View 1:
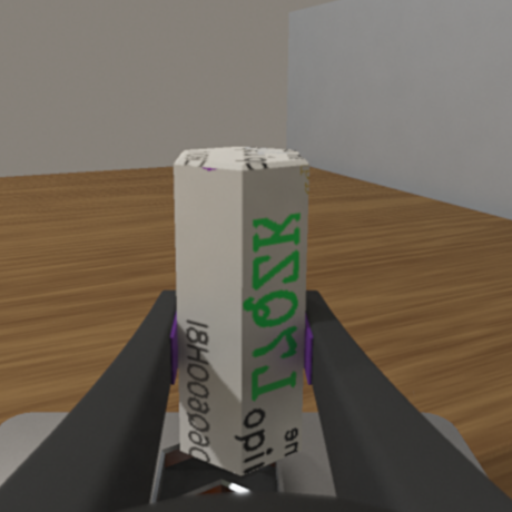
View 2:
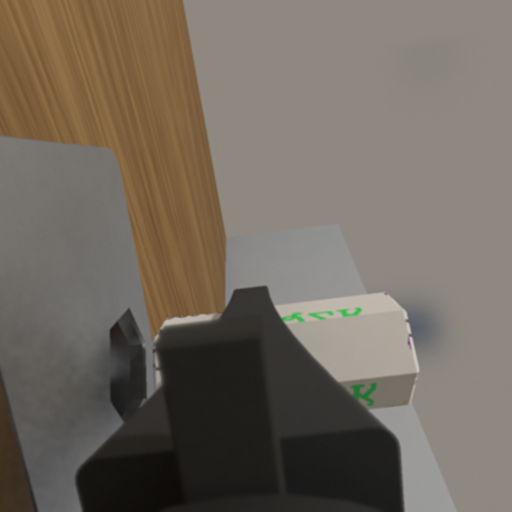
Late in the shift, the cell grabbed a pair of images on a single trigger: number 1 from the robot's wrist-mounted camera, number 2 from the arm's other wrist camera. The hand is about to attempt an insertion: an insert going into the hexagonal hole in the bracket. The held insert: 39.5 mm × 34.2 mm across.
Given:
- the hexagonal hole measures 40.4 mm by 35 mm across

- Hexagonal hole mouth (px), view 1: (219, 474)
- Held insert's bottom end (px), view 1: (240, 431)
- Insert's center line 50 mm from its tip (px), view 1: (240, 274)
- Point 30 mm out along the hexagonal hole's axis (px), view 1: (218, 382)
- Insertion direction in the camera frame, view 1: [0.00, 0.98, 0.20]
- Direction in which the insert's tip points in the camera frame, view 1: [0.00, 0.98, 0.20]
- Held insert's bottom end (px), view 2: (165, 373)
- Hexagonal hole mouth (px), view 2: (130, 367)
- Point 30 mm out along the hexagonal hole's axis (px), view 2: (216, 357)
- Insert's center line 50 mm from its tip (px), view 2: (304, 357)
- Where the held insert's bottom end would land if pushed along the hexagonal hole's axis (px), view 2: (137, 376)
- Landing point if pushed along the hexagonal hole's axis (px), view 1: (240, 461)

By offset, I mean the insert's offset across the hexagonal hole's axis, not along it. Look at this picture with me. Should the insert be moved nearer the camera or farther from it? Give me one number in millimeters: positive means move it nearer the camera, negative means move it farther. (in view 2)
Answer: +7.4 mm

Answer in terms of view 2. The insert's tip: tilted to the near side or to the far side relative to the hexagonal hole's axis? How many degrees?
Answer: 0 degrees

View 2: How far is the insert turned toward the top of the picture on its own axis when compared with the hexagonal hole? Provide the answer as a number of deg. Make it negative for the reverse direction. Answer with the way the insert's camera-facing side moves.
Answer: 0

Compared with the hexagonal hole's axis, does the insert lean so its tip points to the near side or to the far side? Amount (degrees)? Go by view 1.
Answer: 0 degrees
